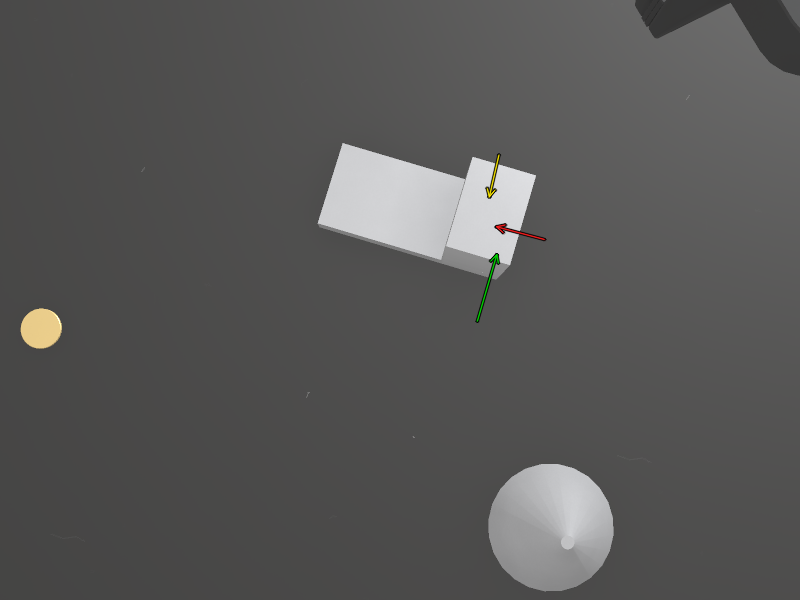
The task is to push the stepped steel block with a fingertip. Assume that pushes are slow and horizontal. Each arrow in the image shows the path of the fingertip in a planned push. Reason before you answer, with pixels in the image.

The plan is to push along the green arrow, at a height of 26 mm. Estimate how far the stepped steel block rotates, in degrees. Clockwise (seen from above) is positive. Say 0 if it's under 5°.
Center of mass: [455, 216]
Path: [477, 321] to [496, 254]
Looking along the push, its line passes 26 mm right of the center of mass.
Pushing on the right turns it counterclockwise.
Answer: -19
